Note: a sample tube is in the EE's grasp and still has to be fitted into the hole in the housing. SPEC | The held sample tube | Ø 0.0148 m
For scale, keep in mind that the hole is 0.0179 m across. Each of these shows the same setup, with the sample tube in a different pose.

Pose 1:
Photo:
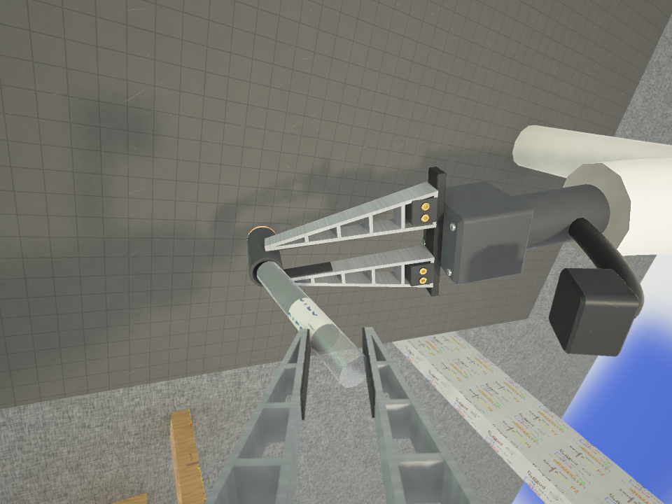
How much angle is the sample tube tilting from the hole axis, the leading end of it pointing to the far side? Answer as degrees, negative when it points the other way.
5
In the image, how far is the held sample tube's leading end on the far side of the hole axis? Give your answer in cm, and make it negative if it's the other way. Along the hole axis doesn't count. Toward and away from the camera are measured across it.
-0.4
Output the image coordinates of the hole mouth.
[266, 273]
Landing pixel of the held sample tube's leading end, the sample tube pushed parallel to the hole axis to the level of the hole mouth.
[267, 267]

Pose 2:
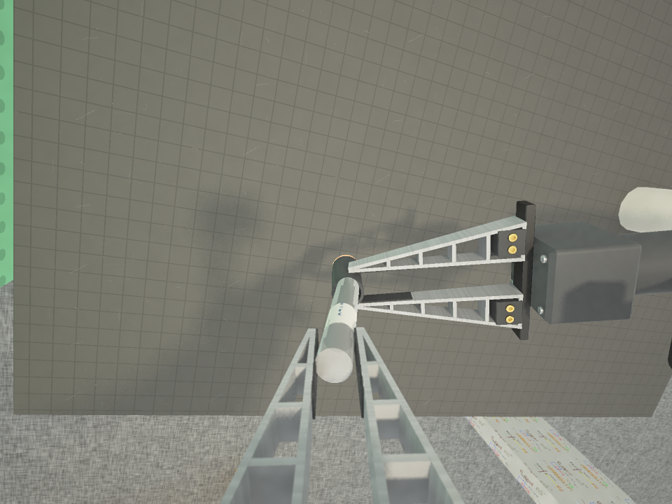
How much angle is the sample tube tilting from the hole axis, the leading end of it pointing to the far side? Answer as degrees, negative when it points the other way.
7
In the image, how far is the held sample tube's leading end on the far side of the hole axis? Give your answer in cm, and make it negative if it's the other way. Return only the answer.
-0.5
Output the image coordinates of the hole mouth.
[347, 293]
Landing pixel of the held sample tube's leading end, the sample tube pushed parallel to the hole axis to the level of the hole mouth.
[347, 287]

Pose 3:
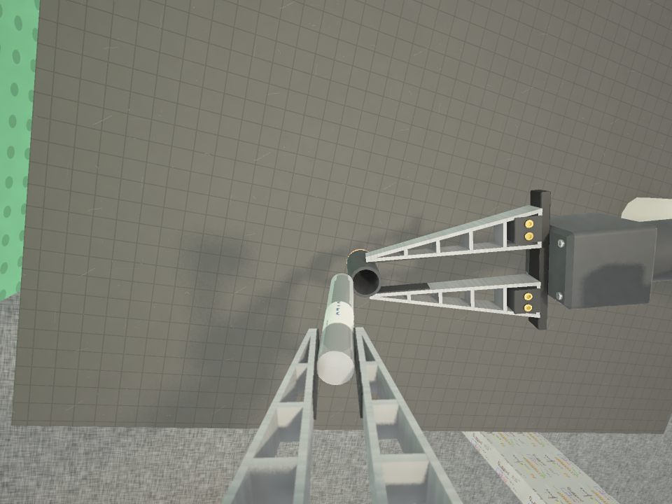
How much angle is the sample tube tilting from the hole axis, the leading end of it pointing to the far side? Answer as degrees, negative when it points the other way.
1
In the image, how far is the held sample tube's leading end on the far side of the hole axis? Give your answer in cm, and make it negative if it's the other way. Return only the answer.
-0.3
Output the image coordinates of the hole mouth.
[365, 282]
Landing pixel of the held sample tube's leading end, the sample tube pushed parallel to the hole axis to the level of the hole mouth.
[341, 281]

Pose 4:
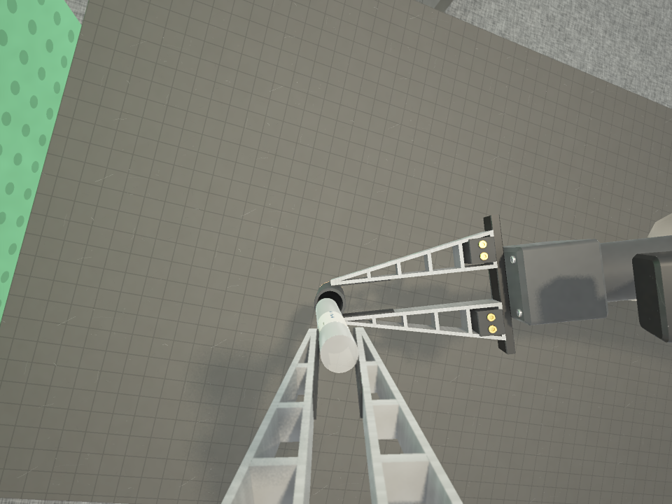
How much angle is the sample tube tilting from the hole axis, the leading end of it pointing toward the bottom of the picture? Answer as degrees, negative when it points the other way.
0
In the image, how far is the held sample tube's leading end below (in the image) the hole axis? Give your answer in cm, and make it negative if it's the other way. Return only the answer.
0.3
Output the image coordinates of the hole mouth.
[329, 304]
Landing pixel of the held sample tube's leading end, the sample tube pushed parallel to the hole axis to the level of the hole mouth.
[326, 307]

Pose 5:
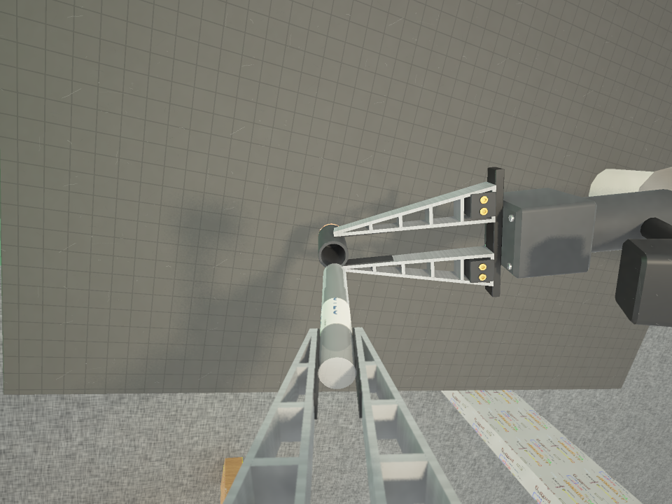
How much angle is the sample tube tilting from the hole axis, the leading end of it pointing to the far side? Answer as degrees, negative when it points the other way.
0
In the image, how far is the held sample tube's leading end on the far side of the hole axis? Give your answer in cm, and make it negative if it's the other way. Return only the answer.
0.4
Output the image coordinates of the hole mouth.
[333, 255]
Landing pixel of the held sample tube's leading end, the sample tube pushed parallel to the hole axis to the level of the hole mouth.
[333, 260]

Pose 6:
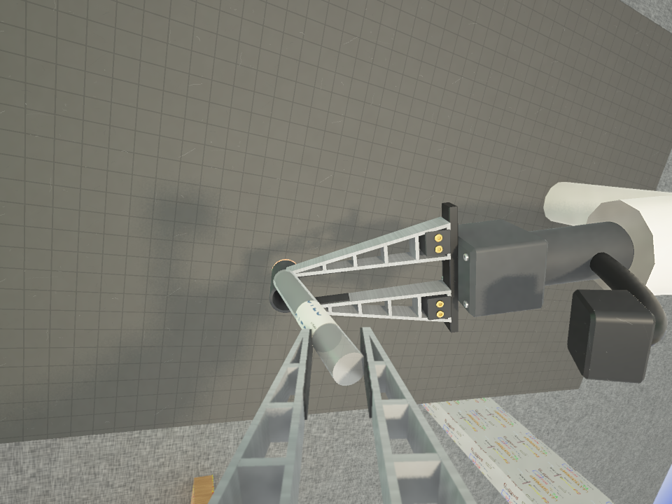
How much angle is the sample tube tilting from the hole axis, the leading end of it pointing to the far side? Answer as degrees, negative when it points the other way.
2
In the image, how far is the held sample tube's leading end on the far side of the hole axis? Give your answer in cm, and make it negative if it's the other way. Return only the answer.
-1.7
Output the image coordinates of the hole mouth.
[285, 298]
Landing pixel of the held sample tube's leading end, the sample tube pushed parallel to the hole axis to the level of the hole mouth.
[284, 275]

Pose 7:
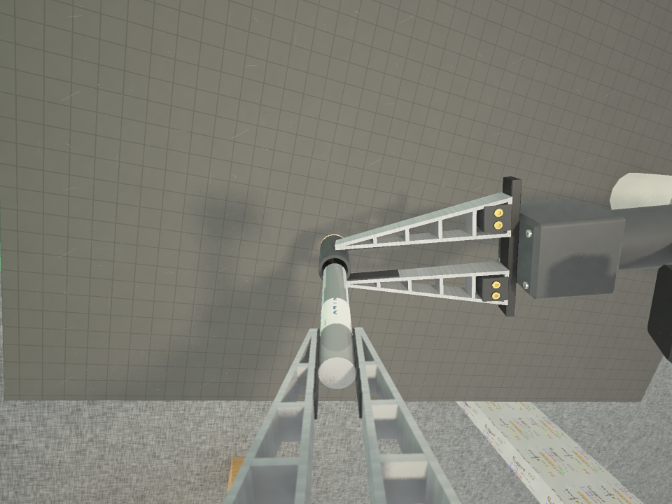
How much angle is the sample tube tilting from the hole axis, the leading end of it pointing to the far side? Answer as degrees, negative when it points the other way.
0
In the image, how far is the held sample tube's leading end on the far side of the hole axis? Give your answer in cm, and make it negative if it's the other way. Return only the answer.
0.0
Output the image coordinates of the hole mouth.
[334, 270]
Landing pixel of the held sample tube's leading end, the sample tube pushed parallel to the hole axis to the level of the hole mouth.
[334, 270]

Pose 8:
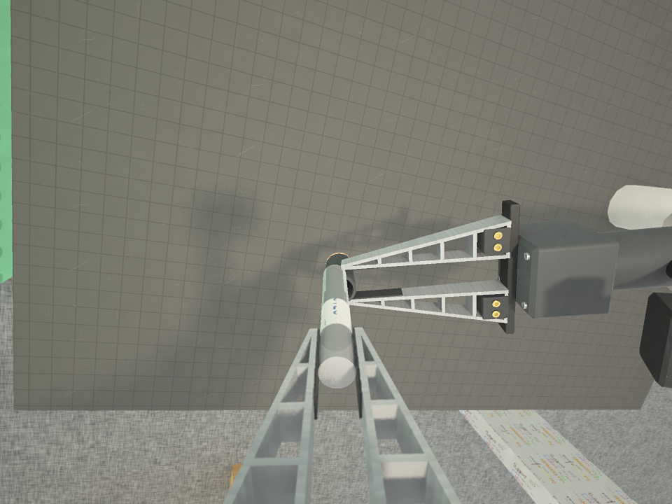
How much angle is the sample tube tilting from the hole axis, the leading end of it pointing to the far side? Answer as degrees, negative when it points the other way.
0
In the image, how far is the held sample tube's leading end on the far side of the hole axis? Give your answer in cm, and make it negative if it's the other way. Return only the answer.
-1.6
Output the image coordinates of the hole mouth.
[340, 289]
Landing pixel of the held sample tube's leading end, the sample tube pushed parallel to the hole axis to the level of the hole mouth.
[334, 269]
